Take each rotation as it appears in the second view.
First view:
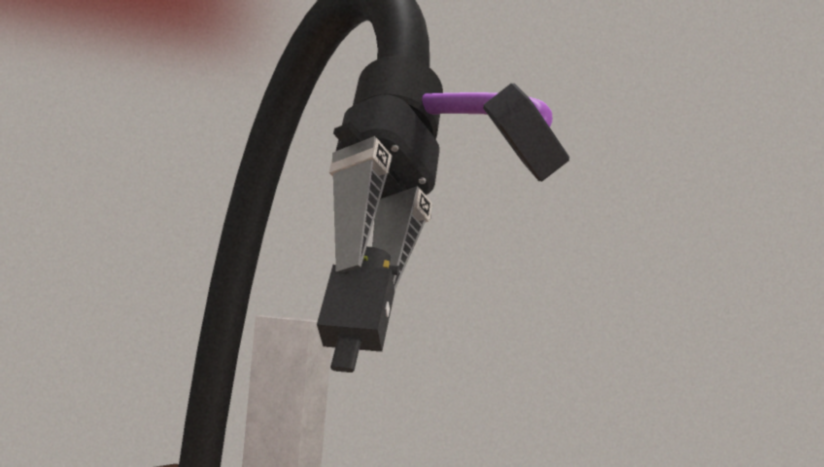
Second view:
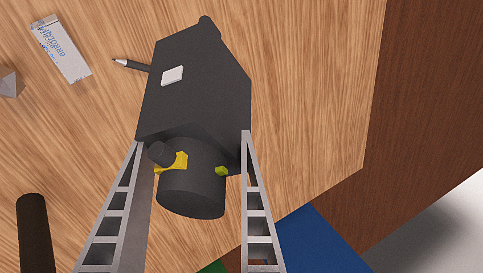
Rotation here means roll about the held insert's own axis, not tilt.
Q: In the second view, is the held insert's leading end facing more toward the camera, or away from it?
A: Away
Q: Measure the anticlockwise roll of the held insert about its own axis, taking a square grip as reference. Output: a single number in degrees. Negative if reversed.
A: 27
